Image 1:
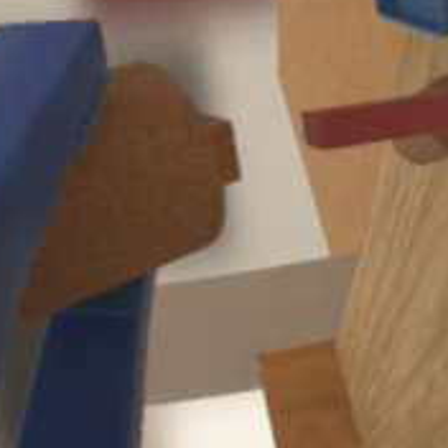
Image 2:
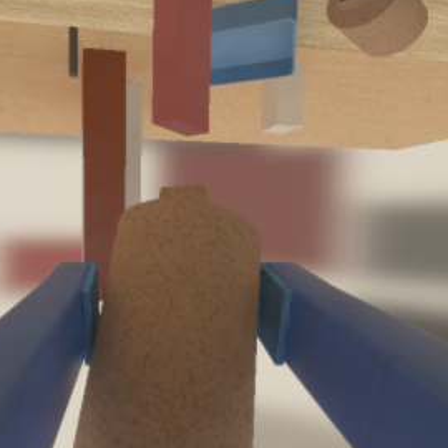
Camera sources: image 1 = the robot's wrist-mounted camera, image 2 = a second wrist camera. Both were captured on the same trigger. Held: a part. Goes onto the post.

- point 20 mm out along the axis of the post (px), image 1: (217, 144)
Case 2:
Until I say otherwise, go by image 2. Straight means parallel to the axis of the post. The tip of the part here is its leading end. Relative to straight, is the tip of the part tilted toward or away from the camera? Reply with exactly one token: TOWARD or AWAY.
AWAY
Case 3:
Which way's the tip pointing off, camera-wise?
Away from the camera.
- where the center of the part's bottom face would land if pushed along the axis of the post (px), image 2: (193, 134)
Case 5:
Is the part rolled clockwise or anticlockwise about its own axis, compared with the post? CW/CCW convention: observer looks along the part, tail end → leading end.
clockwise
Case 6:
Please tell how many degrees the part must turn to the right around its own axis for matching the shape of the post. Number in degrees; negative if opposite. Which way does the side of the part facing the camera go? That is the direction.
-13
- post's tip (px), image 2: (181, 128)
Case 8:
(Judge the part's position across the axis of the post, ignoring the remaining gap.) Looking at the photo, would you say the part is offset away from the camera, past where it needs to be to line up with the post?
Yes
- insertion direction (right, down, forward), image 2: [0.01, -1.00, -0.08]
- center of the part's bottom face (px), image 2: (192, 207)
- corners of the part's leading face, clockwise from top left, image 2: (159, 186), (205, 183), (220, 225), (181, 226)
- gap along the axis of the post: 21.9 mm
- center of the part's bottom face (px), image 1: (206, 140)
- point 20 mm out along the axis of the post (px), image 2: (180, 199)
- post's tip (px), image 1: (311, 130)
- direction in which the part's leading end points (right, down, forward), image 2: [0.17, -0.91, 0.37]
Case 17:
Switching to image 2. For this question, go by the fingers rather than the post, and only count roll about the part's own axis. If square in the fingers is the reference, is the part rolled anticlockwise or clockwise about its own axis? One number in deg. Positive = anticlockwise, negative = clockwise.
+22
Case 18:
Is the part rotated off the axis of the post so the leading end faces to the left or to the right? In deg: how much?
5° right
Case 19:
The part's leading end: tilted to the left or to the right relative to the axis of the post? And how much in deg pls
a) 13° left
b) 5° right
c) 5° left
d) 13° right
b
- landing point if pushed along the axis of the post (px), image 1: (303, 126)
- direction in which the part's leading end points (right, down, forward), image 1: [0.80, -0.27, 0.54]
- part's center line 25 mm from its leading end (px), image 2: (182, 284)
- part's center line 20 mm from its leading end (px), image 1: (124, 169)
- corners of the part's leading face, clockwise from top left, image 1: (173, 105), (232, 120), (242, 180), (183, 157)
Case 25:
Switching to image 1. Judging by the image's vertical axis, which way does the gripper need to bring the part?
Down
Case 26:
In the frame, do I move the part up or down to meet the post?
down
